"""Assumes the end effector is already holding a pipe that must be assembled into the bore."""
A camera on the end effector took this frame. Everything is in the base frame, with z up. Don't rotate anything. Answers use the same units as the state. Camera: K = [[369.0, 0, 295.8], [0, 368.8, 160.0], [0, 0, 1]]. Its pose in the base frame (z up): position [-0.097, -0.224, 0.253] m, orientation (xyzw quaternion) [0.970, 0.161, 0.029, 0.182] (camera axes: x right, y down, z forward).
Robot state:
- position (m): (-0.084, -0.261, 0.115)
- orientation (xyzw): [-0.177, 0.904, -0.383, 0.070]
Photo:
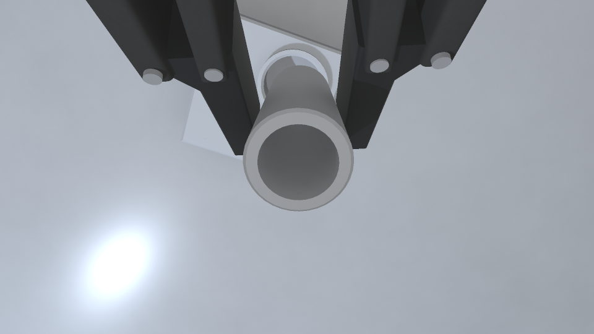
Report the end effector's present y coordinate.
-0.261
